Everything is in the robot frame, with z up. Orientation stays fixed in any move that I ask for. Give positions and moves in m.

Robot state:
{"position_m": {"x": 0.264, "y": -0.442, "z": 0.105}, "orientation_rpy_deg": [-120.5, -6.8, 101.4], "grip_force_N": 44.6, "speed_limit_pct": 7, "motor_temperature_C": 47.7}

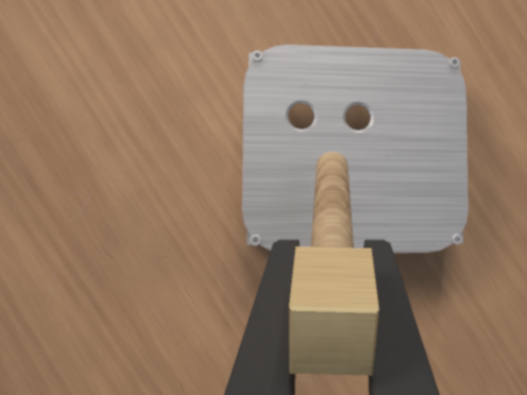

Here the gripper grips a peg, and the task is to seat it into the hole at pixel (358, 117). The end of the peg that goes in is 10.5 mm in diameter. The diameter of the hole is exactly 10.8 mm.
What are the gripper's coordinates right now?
{"x": 0.264, "y": -0.442, "z": 0.105}
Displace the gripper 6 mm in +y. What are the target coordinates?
{"x": 0.264, "y": -0.436, "z": 0.105}
